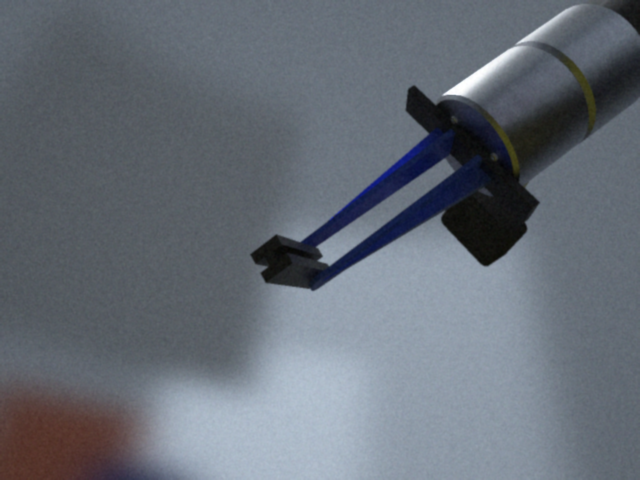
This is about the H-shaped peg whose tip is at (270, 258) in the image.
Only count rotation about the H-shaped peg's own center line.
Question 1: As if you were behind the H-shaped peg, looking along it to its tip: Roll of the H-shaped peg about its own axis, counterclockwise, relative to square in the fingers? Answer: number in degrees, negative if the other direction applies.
8
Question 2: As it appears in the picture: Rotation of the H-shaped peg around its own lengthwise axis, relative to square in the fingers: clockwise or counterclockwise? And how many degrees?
Clockwise, 8°
